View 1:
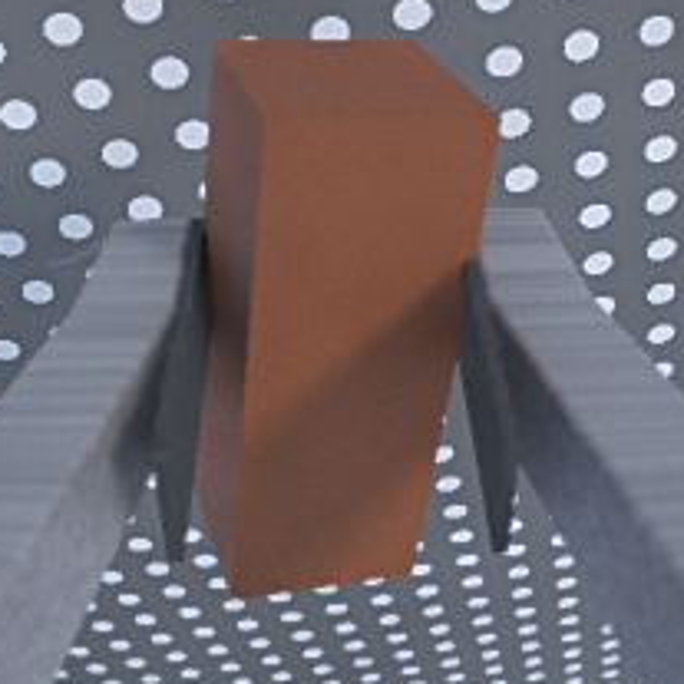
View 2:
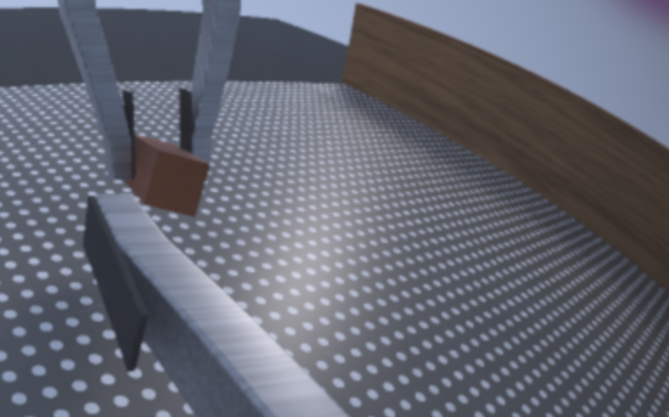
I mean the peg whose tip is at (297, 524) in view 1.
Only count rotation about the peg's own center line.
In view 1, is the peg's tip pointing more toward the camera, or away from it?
away
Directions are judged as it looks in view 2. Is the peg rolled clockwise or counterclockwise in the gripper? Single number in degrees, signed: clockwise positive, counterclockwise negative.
16
